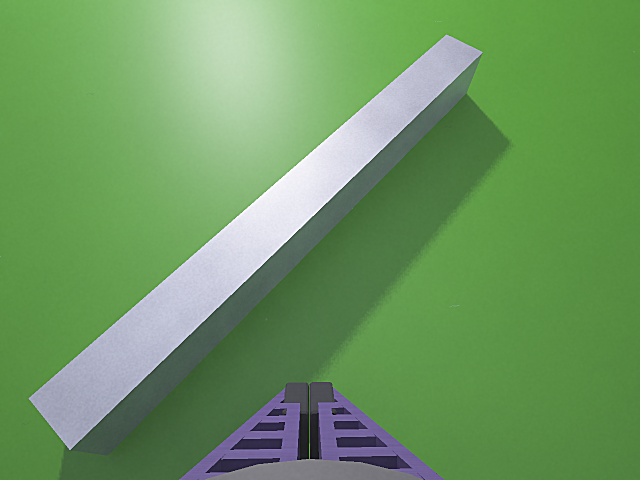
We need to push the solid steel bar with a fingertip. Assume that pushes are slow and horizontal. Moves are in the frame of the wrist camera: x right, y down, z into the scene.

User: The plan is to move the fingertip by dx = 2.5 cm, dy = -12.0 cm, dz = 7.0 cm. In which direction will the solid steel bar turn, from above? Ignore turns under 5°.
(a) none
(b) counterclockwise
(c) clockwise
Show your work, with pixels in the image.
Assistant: The push goes from (309, 406) to (364, 101).
In the image, it goes mostly up.
The center of mass is at (313, 200).
The push's line passes right of the center of mass.
Pushing up, right of the center of mass, turns it counterclockwise.
Answer: b

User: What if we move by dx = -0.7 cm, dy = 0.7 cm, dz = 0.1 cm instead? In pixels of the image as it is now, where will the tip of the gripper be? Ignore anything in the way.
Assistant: (287, 427)

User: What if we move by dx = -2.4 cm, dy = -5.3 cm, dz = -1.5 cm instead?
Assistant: (221, 241)

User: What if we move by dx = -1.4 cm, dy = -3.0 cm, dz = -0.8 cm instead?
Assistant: (260, 316)

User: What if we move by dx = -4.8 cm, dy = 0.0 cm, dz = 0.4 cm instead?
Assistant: (162, 402)
